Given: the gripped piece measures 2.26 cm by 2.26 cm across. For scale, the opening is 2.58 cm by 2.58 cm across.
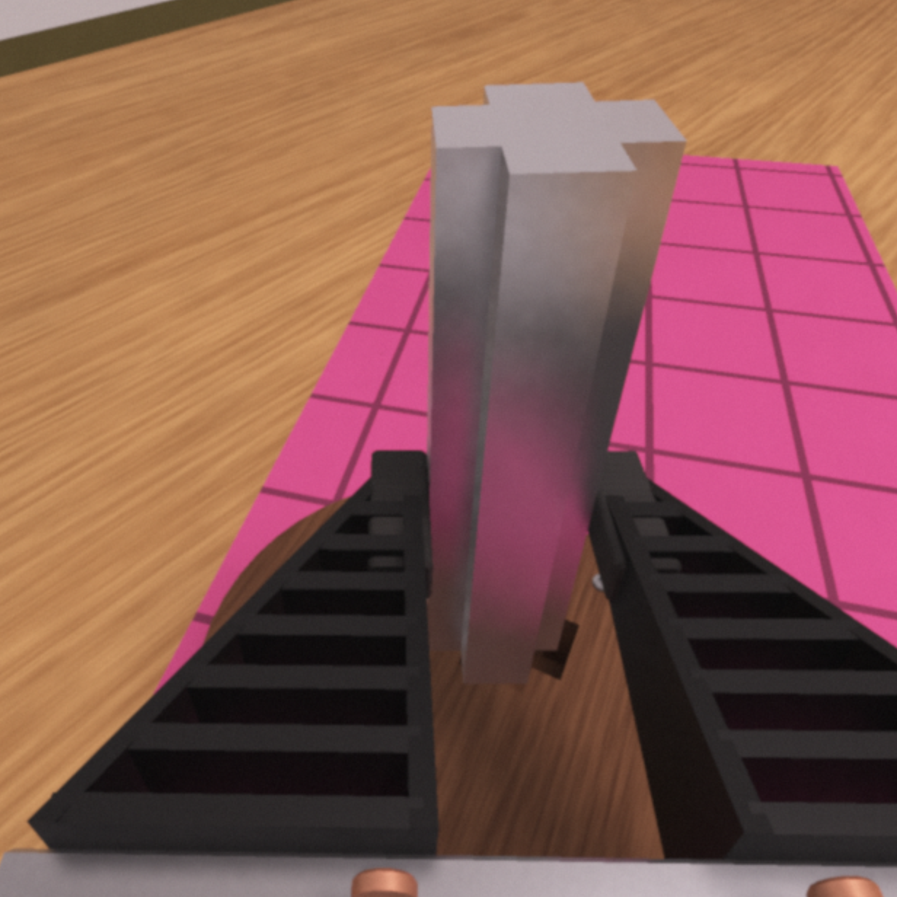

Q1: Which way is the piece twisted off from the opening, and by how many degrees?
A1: Counterclockwise, 27°
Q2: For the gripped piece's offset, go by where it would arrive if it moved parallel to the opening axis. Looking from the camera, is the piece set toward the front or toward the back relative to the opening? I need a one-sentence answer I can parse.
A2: It is set toward the front.
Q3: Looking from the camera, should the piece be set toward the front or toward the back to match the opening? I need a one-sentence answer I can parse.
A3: It should be set toward the back.
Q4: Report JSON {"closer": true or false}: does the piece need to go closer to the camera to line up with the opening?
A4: {"closer": false}
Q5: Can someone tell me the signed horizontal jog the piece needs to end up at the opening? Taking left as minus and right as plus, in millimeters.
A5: +4.4 mm
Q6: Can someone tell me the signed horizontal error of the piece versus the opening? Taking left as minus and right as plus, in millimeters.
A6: -4.4 mm
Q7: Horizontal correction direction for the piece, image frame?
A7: right
